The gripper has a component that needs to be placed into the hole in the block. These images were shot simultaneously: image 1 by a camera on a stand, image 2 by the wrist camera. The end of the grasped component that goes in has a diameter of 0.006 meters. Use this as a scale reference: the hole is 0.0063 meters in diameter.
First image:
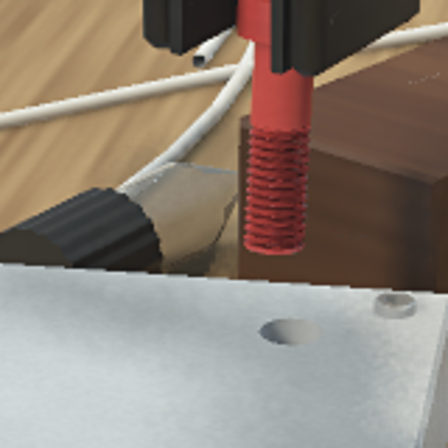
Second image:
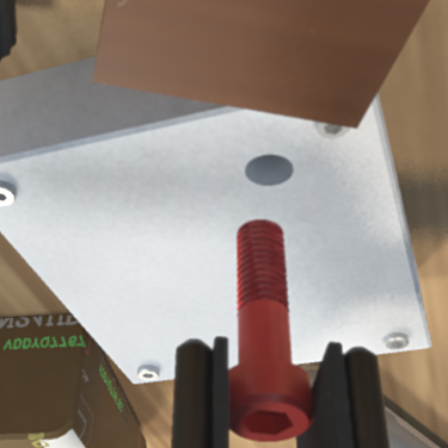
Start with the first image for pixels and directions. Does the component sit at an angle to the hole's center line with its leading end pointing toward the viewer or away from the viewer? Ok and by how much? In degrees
5° toward
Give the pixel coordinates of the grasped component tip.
(274, 246)
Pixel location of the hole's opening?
(291, 331)
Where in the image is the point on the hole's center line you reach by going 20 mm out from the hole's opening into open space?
(293, 141)
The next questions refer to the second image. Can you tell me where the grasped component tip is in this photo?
(260, 233)
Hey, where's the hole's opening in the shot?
(269, 170)
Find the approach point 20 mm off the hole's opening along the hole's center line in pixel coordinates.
(275, 304)
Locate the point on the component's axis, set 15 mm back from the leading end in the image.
(263, 335)
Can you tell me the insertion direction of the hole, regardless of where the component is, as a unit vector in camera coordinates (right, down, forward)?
[0.04, -0.77, 0.64]
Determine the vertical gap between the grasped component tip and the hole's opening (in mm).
9.3
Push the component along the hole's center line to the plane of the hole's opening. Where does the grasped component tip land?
(257, 176)
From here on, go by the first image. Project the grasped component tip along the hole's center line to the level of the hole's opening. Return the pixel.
(273, 333)
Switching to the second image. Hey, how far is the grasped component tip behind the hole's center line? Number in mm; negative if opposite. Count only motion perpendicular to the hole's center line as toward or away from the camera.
1.1
